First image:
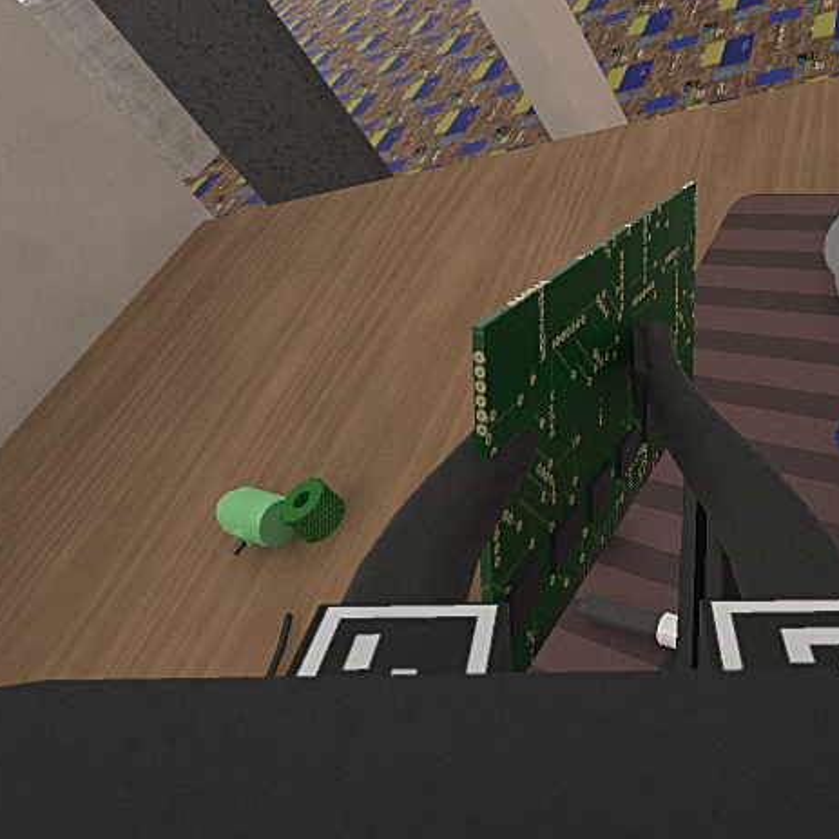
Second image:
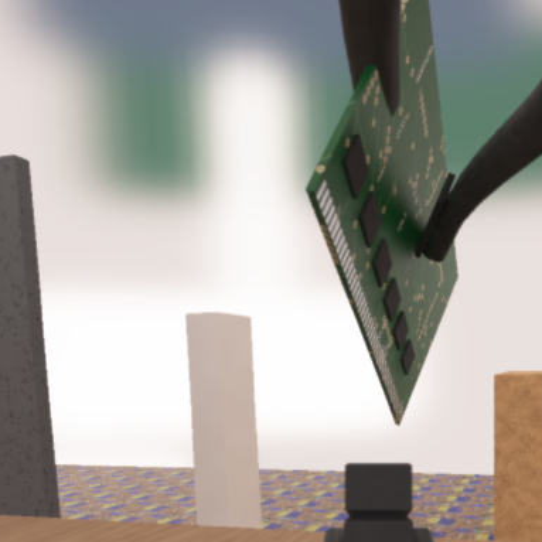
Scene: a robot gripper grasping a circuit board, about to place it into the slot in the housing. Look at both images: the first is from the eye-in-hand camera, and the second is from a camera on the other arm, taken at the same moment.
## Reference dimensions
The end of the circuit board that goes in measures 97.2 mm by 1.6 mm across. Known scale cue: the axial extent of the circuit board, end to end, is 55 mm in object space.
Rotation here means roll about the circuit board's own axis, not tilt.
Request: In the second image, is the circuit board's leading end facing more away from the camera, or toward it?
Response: toward
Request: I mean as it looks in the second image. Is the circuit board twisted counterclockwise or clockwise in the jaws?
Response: counterclockwise
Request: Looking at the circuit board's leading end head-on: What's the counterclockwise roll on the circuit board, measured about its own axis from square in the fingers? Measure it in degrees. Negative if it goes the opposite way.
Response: 21
